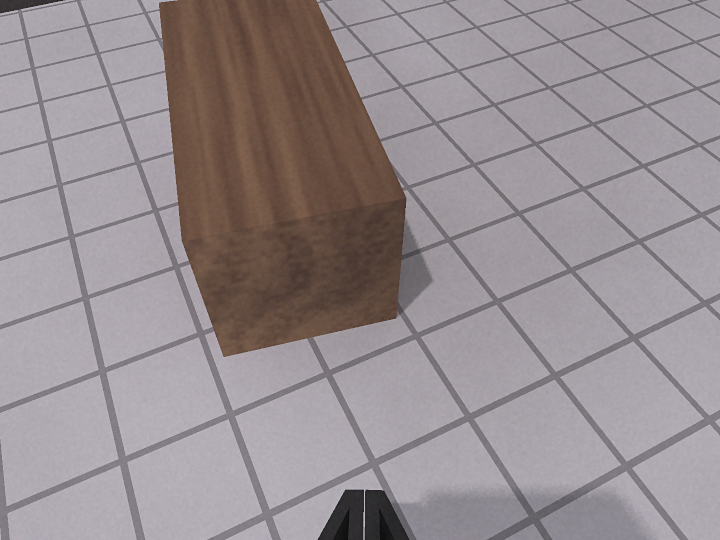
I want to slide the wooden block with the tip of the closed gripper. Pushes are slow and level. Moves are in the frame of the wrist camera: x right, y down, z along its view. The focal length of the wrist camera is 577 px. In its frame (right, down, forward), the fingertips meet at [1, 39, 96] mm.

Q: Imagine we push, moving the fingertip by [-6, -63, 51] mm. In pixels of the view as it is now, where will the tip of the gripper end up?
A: [340, 176]

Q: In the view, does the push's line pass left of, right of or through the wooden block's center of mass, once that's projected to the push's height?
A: Right of it

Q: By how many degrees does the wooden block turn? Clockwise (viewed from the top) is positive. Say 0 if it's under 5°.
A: -8

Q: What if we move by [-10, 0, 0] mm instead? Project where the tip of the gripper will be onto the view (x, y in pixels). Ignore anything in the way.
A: [304, 503]

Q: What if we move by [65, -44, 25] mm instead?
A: [672, 246]

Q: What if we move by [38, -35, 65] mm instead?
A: [499, 284]
